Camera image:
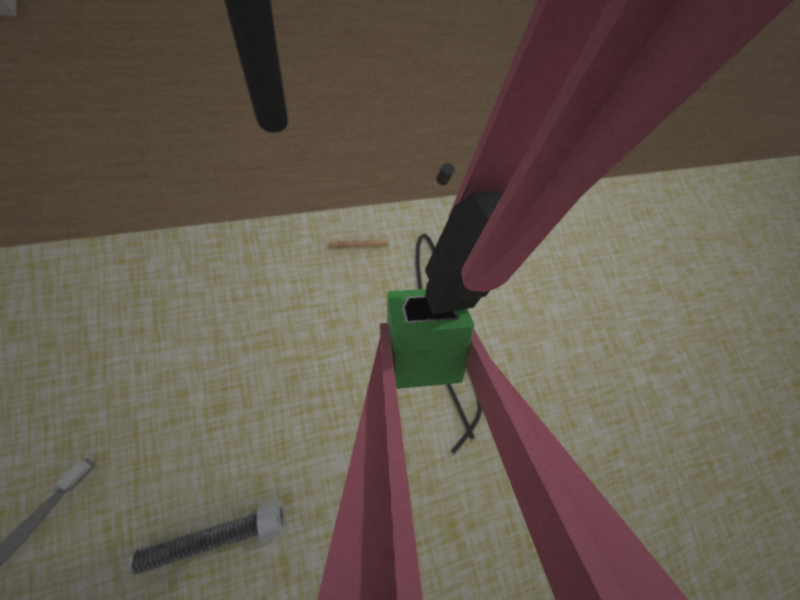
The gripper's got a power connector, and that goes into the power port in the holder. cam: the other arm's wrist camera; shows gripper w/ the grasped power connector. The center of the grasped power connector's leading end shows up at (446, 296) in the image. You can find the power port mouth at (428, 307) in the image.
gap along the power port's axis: 4.9 mm
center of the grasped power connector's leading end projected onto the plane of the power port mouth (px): (445, 307)
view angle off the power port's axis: 52°
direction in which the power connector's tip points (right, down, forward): [-0.24, 0.56, 0.79]
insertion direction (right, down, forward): [-0.02, 0.80, 0.59]
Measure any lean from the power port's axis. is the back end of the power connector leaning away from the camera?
no
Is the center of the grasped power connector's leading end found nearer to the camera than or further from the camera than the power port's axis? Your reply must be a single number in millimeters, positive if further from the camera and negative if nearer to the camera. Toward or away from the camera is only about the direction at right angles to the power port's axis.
+1.6
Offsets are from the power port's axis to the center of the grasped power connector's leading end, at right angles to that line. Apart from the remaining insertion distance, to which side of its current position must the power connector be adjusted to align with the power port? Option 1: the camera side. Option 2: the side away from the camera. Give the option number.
1
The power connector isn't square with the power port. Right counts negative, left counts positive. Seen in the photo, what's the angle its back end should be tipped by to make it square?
15°
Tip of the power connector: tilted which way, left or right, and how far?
15° to the left
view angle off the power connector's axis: 42°
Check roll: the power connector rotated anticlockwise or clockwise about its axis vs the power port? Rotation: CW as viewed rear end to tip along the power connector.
anticlockwise
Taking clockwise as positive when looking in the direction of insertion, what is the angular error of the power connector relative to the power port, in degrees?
-13°
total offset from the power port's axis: 6.6 mm
